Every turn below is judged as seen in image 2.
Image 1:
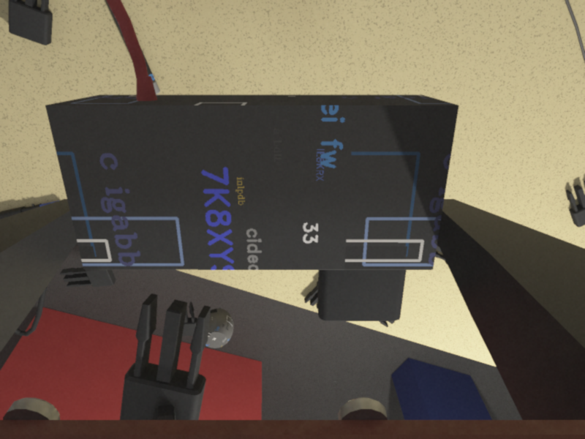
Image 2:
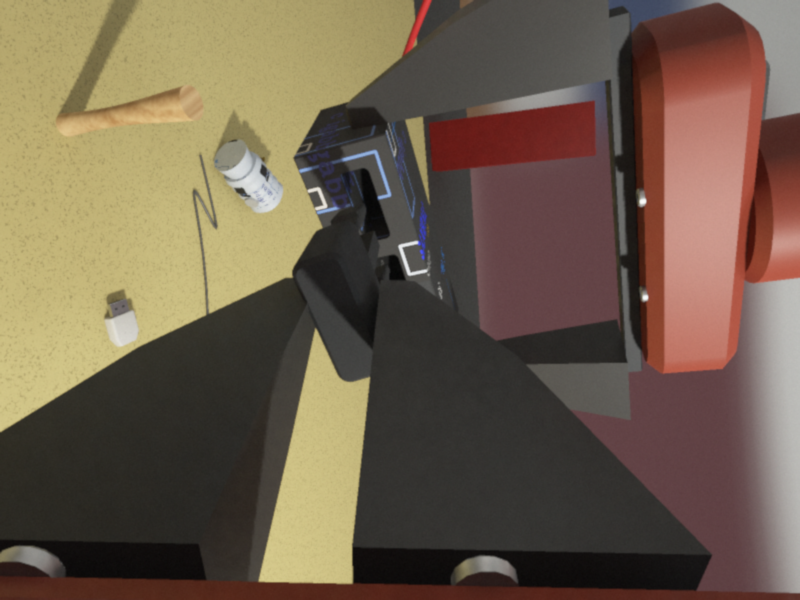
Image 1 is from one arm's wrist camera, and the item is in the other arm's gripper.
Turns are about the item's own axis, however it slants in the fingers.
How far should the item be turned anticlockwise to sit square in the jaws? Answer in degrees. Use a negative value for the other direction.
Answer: -21.1

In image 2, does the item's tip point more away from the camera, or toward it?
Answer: away

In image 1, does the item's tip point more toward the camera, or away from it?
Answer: toward
